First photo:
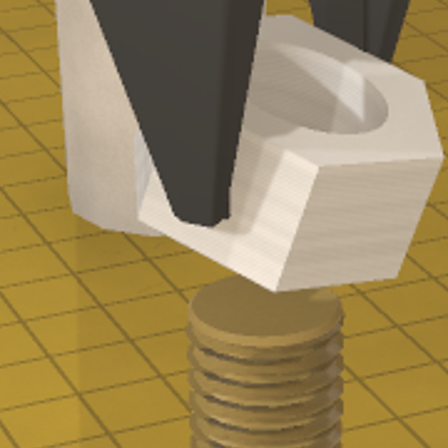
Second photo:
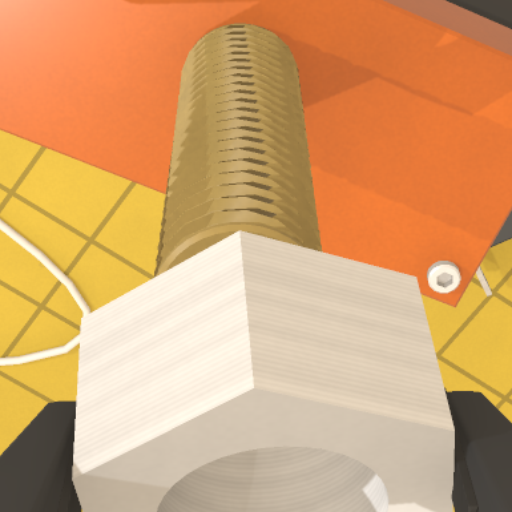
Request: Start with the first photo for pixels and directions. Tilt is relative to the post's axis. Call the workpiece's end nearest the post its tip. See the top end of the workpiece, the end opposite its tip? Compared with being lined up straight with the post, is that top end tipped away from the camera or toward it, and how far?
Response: Toward the camera, 6 degrees.

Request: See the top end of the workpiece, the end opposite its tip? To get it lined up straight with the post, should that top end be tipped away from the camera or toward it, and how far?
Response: Away from the camera, 6 degrees.

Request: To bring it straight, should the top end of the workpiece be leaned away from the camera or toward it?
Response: Lean it 6 degrees away from the camera.

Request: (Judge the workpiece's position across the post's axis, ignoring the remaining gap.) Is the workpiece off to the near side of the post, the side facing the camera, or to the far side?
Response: far

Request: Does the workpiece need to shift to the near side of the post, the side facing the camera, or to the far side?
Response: near

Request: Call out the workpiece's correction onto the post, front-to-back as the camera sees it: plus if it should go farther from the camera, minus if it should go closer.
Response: -2.2 mm

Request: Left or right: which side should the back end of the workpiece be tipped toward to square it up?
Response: Left

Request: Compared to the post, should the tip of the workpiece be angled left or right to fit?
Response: Right.
